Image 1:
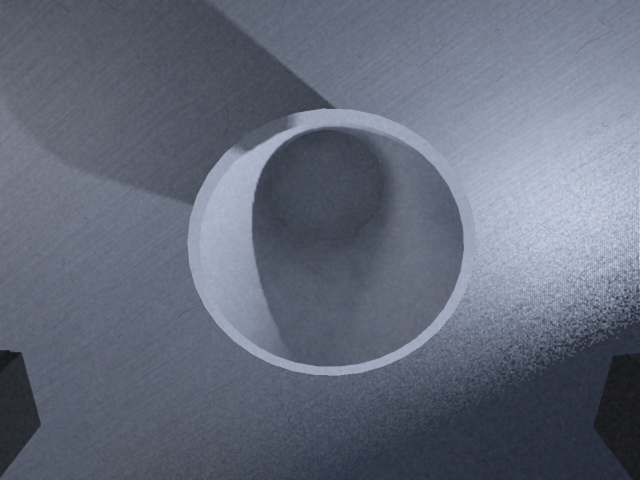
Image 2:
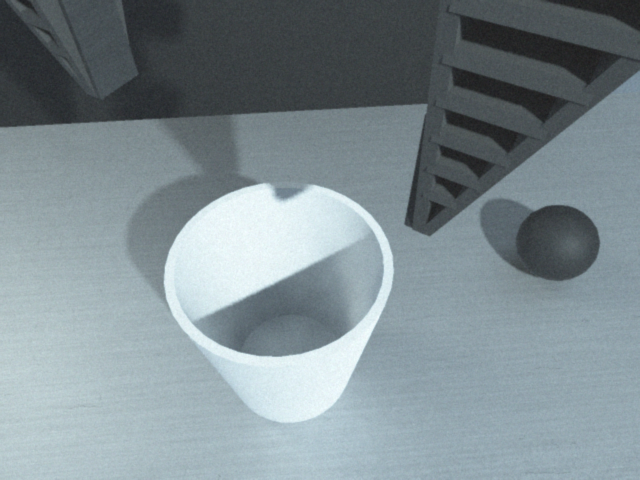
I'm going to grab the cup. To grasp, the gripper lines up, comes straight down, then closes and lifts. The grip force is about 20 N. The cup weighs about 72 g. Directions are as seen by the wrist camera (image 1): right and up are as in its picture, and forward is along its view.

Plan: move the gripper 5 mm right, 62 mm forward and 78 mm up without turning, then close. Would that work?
No

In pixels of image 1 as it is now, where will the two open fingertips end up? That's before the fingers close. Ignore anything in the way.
[169, 80] and [496, 82]

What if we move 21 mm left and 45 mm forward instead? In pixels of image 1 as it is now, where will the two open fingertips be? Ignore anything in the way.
[57, 336] and [427, 338]
